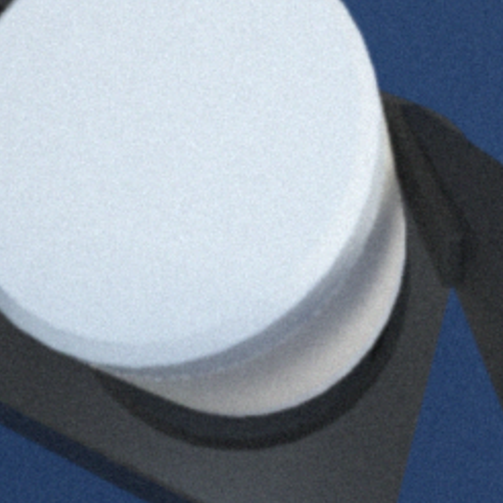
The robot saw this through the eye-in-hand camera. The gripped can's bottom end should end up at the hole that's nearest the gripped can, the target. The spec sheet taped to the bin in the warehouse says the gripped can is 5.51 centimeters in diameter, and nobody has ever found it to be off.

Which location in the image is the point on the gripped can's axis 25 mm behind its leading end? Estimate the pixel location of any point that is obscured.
[207, 188]
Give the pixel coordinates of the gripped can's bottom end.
[240, 231]
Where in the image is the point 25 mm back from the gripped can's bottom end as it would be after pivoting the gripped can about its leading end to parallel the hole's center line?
[246, 169]
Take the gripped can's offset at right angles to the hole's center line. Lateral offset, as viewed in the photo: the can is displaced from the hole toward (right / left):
Right
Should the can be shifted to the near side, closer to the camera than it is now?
Yes
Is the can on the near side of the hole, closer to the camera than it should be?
No
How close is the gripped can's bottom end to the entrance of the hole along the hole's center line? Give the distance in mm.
6.8 mm
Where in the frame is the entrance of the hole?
[233, 249]
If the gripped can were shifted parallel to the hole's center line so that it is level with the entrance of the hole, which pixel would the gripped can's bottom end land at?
[238, 245]
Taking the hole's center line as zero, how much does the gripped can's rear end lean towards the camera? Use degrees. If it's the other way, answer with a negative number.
7.9
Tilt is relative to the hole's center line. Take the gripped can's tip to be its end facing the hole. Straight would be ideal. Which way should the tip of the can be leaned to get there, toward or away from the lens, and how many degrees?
Toward the lens, 7.9°
